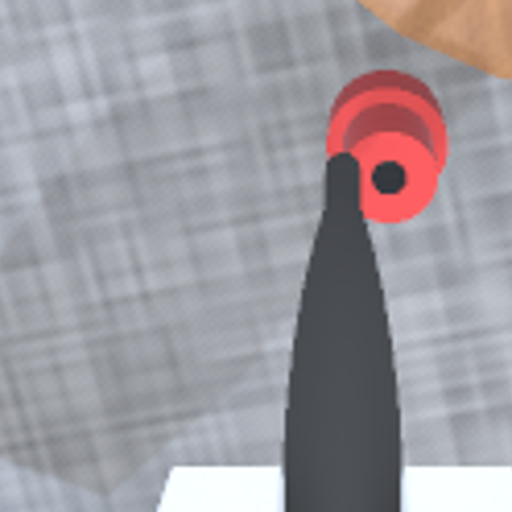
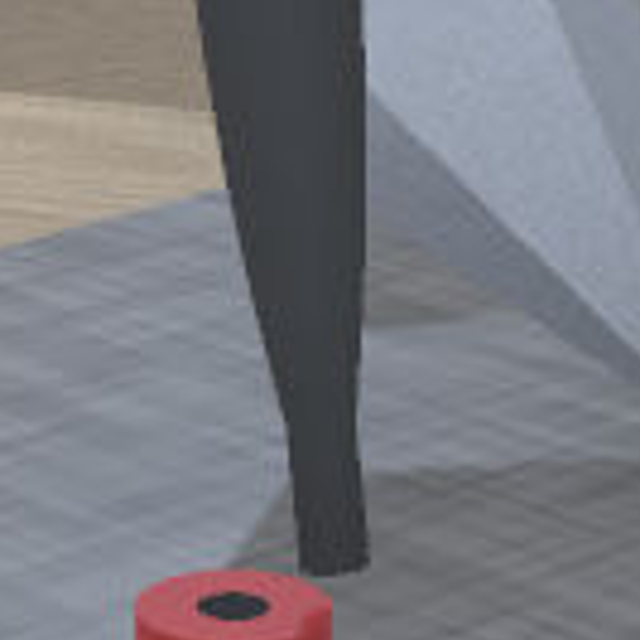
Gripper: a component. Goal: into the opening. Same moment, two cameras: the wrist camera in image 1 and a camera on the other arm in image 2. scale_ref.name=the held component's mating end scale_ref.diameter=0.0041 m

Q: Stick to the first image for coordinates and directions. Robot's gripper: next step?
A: Swing the component's back end 10° to the near side, pivoting on its leading end. Shift the component 6 mm right and 2 mm to the far side. Then guide it straight in.
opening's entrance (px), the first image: [389, 178]
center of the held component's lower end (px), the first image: [342, 166]
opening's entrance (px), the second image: [233, 606]
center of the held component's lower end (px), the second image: [334, 567]
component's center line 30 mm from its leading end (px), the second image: [285, 64]
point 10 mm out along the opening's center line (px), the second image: [234, 448]
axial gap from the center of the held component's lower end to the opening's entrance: 2 mm
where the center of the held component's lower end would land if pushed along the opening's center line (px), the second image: [334, 601]
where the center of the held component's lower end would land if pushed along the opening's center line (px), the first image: [343, 159]
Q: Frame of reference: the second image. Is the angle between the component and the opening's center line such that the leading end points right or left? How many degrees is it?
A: right, 6°
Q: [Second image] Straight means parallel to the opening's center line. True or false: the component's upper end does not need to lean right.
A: false
